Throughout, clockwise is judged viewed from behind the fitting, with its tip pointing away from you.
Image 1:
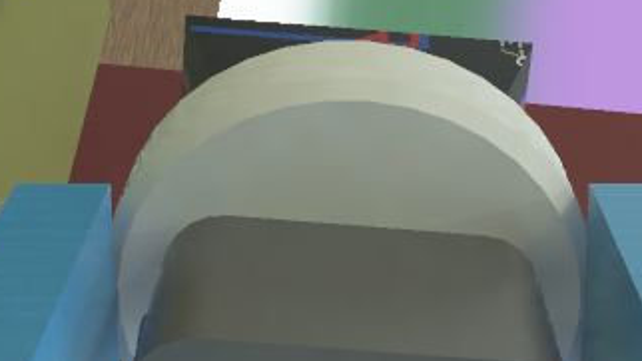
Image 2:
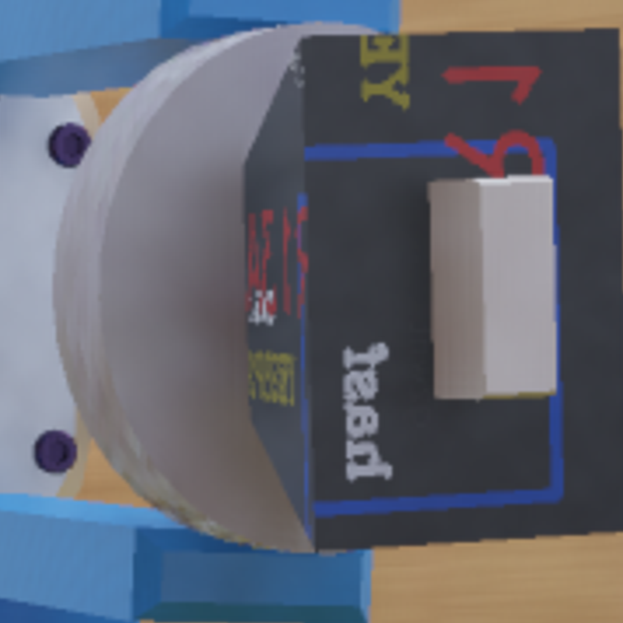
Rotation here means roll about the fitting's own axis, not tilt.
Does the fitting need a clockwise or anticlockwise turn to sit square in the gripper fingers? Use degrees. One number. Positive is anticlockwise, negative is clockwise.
5
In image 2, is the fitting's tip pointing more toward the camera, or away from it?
Toward
